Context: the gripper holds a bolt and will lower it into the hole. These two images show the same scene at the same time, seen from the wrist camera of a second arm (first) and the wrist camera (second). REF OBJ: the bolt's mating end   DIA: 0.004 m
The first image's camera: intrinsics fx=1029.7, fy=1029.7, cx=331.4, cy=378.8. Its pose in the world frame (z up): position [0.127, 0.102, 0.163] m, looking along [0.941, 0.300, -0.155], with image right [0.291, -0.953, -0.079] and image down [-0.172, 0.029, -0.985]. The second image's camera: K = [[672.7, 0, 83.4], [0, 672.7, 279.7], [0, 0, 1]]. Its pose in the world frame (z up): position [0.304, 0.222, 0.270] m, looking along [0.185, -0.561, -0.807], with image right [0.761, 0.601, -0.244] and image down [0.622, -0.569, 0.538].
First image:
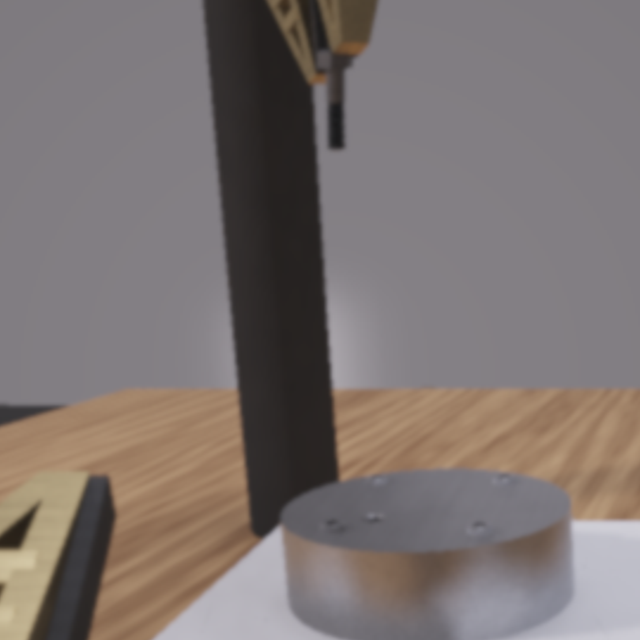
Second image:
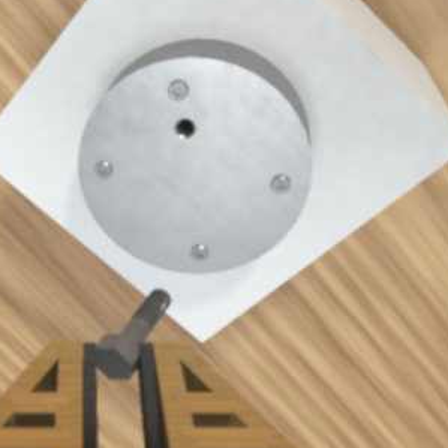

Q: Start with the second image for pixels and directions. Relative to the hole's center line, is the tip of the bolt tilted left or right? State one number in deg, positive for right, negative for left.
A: 13
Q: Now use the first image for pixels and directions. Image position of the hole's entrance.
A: x=373, y=518
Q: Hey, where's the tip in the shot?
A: x=336, y=148
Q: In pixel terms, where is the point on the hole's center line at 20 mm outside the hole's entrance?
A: x=366, y=426
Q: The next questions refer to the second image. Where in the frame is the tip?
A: x=161, y=297
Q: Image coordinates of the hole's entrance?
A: x=185, y=128
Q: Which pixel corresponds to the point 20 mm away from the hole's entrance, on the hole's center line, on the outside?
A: x=175, y=158
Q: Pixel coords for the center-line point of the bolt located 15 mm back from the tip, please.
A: x=124, y=347
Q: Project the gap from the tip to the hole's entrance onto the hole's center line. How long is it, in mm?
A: 78.1 mm
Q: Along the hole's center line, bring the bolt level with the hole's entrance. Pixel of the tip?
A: x=205, y=131
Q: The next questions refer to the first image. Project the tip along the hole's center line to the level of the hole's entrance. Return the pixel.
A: x=364, y=511
